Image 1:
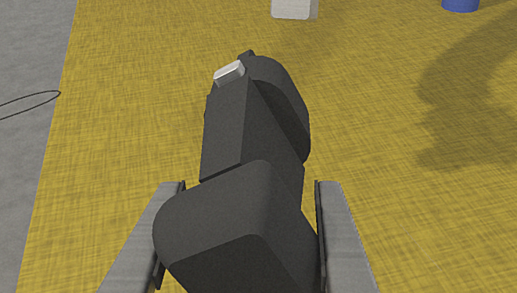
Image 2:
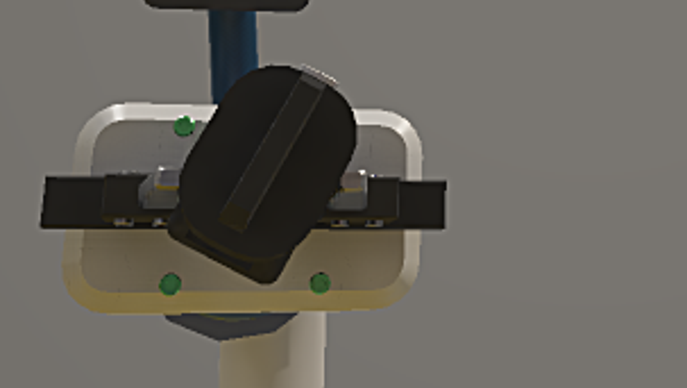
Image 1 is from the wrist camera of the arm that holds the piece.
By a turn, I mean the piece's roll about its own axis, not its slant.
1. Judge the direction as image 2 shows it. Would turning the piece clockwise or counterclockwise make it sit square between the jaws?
counterclockwise
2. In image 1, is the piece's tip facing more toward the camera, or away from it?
away
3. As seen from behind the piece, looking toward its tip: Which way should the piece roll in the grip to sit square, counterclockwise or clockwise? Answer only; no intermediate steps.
clockwise
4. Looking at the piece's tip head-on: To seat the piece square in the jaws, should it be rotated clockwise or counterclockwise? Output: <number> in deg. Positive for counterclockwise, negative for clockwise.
27
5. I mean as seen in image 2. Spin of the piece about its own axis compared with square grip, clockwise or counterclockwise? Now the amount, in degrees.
27° clockwise
